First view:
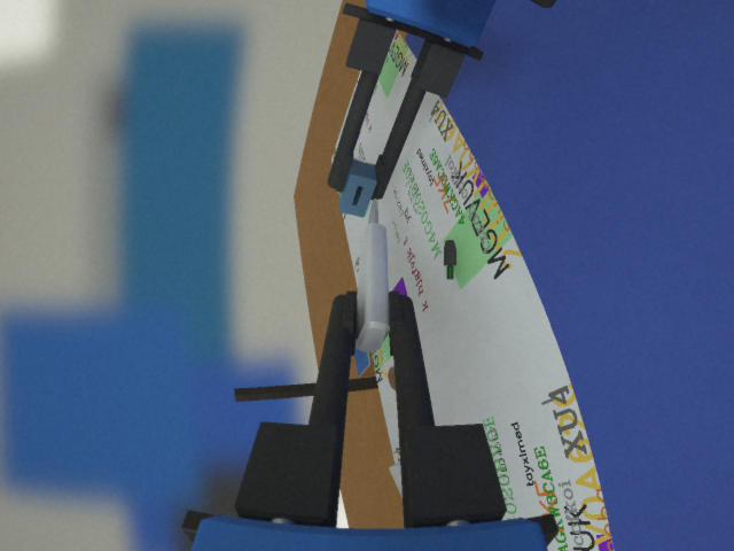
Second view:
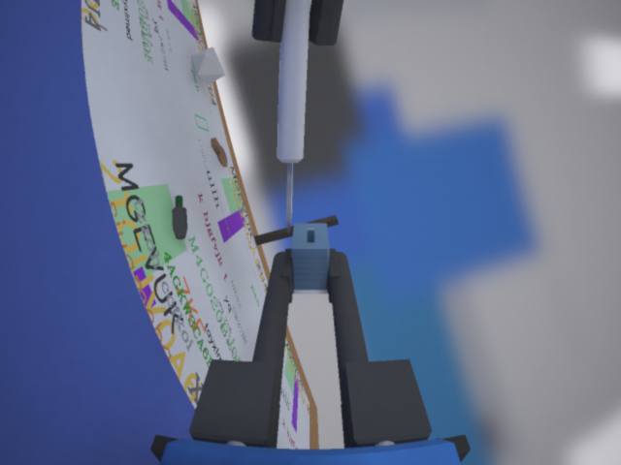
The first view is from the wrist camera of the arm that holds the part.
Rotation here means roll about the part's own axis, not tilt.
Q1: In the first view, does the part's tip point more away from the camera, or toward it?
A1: Away
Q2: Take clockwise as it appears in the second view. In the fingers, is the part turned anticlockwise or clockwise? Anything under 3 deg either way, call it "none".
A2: Clockwise
